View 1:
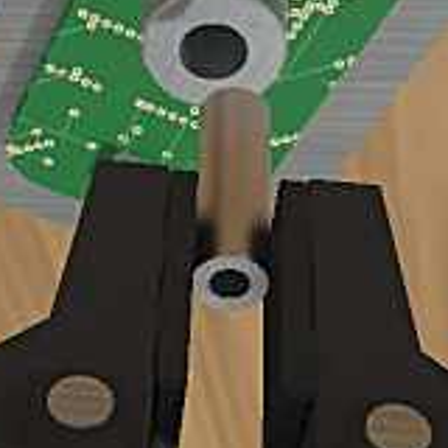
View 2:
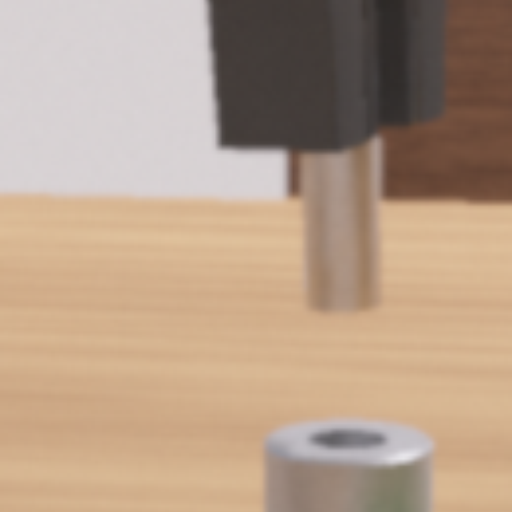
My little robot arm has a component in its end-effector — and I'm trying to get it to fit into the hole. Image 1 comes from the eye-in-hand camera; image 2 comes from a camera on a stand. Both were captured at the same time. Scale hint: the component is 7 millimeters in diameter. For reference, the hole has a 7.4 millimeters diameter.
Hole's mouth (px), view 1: (213, 52)
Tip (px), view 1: (234, 116)
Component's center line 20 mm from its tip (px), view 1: (230, 258)
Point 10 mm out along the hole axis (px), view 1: (210, 113)
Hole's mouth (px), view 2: (348, 439)
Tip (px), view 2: (343, 305)
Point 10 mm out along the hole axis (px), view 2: (348, 331)
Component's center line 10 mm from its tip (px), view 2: (340, 195)
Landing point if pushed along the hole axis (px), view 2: (342, 432)
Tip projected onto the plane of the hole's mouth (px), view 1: (236, 42)
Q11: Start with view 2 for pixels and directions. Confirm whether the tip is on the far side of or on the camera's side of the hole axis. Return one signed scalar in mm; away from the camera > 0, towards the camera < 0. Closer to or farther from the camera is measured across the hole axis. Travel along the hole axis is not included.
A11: 2.6
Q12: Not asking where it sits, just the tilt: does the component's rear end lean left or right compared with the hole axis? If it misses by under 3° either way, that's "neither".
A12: neither
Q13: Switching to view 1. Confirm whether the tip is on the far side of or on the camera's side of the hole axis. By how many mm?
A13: Camera's side, 1.3 mm
